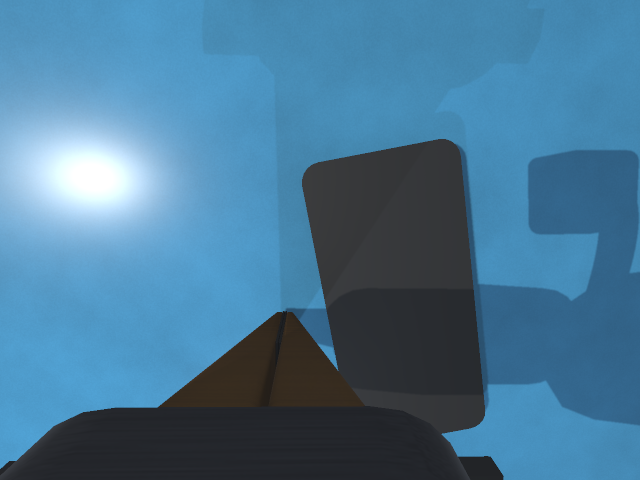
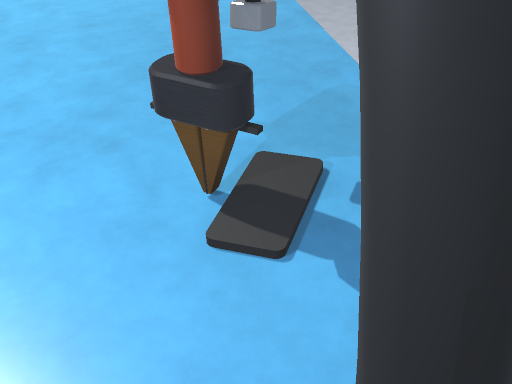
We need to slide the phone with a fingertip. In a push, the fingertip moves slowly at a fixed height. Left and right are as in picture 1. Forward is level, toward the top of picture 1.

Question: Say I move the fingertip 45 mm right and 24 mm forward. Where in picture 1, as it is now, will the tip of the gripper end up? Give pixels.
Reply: [375, 278]

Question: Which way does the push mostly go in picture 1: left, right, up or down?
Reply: right

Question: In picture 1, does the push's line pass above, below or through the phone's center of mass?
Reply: Above it

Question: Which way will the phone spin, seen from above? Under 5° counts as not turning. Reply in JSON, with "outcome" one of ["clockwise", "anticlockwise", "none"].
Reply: {"outcome": "clockwise"}
